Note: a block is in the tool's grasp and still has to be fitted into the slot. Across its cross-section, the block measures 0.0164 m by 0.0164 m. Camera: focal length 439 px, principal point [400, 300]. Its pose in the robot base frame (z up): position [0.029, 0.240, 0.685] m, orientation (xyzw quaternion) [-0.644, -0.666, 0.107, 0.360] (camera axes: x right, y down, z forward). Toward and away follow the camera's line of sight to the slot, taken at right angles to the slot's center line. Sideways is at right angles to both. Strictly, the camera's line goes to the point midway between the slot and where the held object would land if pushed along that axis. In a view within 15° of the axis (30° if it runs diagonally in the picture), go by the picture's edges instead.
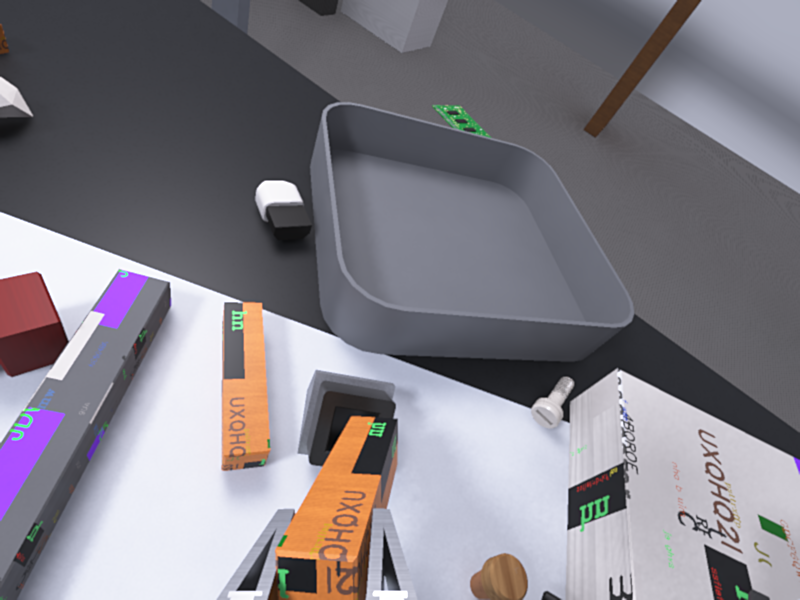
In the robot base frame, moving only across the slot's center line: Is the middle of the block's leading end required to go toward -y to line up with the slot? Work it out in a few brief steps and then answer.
Move to the right ≈ -6.2 mm, along [-0.37, 0.83, 0.41]
Move further from the camera ≈ 2.0 mm, along [0.64, 0.55, -0.54]
y: -6.2 × 0.83 + 2.0 × 0.55 = -4.0 mm
Final answer: Yes

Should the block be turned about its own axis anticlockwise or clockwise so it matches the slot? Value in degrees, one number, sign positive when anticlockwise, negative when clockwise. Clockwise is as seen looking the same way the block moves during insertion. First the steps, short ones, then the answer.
Across its tip, its midline runs from [354, 437] to [395, 439]
Matched to the slot, that would run from [354, 433] to [395, 444]
So it's rolled about 14° anticlockwise
Final answer: -14

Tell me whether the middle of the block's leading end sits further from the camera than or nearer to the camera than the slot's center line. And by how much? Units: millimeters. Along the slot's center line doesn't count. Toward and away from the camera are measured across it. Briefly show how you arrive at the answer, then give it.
Tip at [374, 438], slot at [353, 432]
Gap along the axis ≈ 18.8 mm
Pushed straight in, it lands at [365, 420]
Its miss has a component of 4.7 px nearer to the camera
Scale that way ≈ 2.41 px/mm
Offset = 4.7 / 2.41 = 2.0 mm
Final answer: Nearer, 2.0 mm

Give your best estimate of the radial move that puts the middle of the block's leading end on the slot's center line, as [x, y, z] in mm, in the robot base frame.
[3.6, -4.0, -3.6]

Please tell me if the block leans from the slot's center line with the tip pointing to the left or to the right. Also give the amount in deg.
Right, 20°

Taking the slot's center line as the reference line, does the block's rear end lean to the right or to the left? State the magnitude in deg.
Left, 20°

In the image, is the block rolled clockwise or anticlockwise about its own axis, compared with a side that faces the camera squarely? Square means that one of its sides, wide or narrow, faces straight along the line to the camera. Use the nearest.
Anticlockwise

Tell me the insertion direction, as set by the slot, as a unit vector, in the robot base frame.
[-0.67, 0.06, -0.74]

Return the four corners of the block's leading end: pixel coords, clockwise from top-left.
[354, 417], [395, 419], [395, 459], [354, 457]

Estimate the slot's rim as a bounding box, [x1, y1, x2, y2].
[326, 407, 379, 457]

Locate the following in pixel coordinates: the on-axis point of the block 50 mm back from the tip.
[340, 527]

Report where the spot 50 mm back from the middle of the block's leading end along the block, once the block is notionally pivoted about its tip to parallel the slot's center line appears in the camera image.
[415, 515]

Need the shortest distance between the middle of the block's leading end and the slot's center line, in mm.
6.5 mm
